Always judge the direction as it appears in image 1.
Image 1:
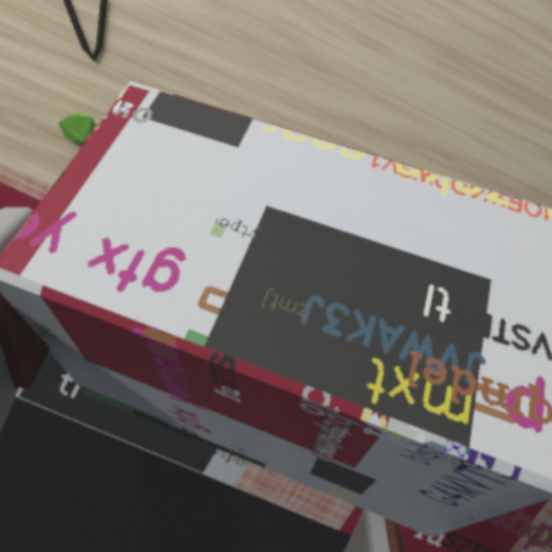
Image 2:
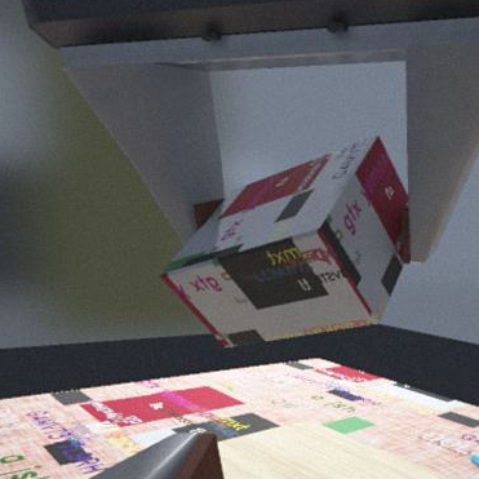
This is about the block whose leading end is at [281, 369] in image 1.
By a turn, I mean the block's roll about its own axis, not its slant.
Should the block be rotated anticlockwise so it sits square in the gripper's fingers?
Yes
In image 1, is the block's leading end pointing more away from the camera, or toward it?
Away
